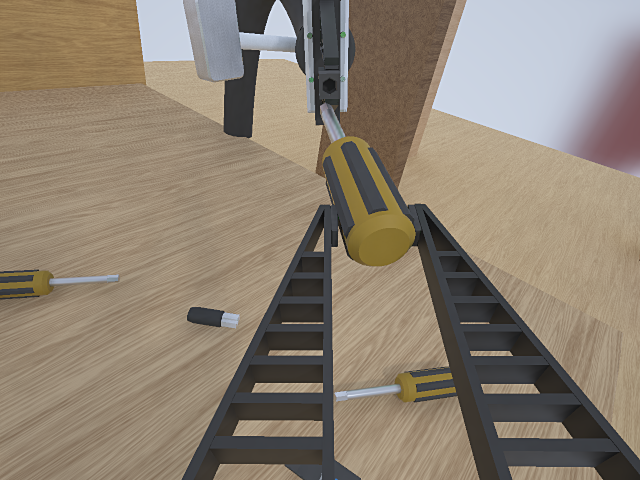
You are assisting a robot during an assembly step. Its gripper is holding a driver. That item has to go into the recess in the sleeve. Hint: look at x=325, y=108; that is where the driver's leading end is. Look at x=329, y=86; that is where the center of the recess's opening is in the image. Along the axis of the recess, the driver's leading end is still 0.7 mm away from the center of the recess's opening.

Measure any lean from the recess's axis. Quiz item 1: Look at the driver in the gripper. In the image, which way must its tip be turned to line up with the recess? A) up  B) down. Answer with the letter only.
B

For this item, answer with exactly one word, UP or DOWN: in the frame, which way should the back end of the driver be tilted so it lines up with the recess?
UP

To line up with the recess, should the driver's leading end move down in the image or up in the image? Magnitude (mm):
up, 12 mm

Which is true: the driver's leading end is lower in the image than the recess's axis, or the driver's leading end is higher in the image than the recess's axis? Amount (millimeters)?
lower, 12 mm

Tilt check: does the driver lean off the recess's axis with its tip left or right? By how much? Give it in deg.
left, 8.1 degrees

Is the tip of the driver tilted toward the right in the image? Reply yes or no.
no

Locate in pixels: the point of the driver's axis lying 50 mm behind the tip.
x=342, y=149

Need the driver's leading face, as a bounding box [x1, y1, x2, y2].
[320, 103, 330, 114]

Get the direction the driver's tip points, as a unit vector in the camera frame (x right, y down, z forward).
[-0.15, -0.66, 0.74]

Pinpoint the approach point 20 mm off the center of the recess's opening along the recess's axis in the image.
x=331, y=94

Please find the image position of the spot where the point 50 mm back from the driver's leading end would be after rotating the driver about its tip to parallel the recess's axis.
x=328, y=135

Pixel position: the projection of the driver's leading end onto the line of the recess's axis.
x=329, y=86

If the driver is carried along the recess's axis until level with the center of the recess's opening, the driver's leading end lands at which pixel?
x=325, y=108
